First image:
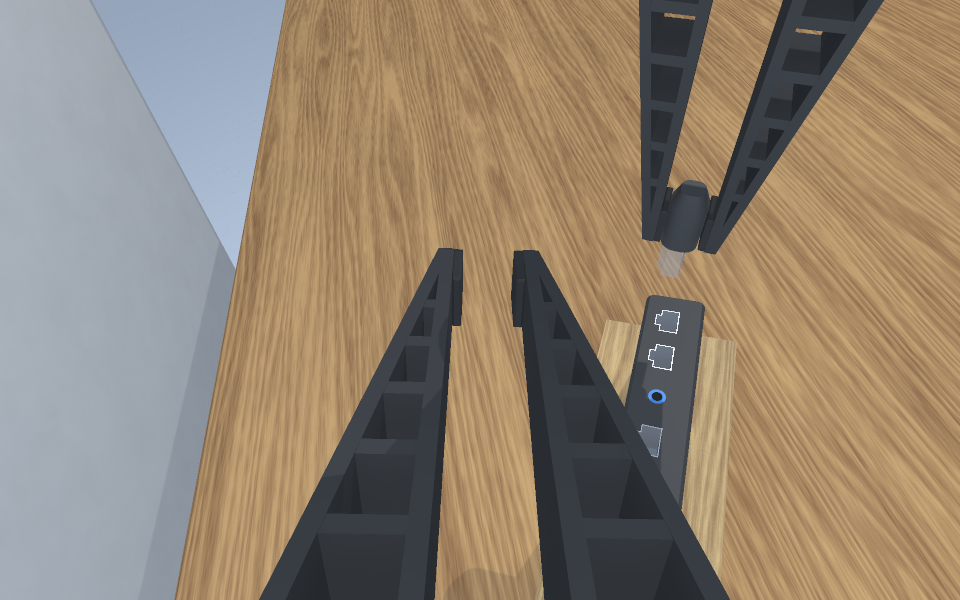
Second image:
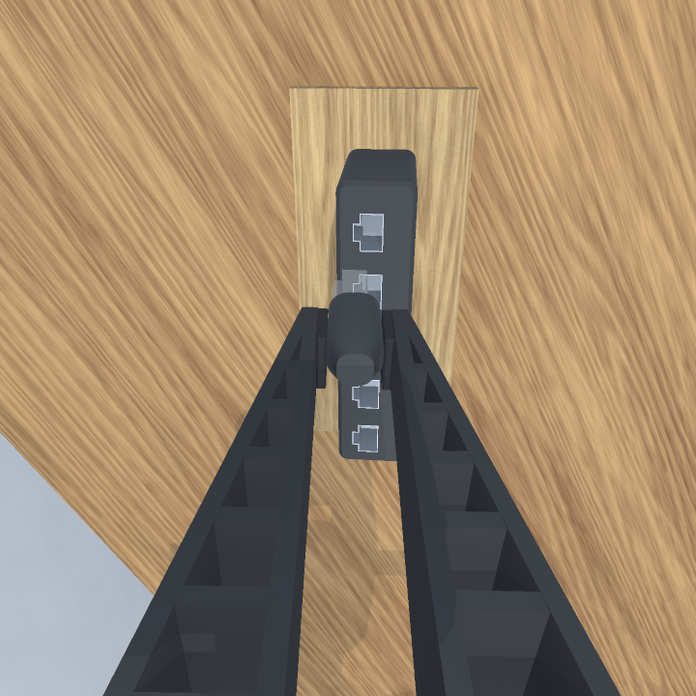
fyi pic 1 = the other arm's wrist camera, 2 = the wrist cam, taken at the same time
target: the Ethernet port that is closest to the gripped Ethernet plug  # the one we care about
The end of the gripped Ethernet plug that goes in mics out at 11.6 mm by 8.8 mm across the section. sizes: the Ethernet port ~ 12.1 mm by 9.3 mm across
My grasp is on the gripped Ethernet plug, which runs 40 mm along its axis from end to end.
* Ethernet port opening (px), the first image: (669,321)
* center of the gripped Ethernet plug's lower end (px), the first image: (671,266)
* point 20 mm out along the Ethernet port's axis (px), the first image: (675,289)
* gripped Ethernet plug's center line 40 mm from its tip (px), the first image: (693,188)
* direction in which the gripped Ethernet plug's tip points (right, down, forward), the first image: [0.05, 0.64, 0.77]
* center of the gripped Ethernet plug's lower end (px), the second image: (353,288)
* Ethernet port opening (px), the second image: (371,233)
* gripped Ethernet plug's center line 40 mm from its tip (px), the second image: (355,369)
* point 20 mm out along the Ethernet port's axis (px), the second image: (368,255)
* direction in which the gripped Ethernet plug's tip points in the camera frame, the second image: [0.00, -0.55, 0.83]
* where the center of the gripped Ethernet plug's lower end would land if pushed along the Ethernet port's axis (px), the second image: (361,244)
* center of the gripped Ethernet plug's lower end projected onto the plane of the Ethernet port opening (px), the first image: (661,326)

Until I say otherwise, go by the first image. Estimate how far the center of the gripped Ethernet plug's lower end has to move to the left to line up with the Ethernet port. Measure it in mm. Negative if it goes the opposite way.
-3

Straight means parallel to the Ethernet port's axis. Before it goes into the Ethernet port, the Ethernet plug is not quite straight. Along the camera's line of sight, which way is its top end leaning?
Toward the camera

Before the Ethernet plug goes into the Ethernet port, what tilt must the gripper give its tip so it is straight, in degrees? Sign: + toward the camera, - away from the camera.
+3°

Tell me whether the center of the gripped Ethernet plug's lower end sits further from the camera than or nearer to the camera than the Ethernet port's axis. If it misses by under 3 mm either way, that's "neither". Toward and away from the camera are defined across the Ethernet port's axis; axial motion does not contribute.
nearer

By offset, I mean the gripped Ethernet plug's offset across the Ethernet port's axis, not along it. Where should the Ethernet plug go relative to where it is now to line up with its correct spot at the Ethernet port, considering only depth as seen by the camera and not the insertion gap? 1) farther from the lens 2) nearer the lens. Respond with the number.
1

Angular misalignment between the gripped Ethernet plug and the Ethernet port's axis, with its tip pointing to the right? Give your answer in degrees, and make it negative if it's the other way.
-5
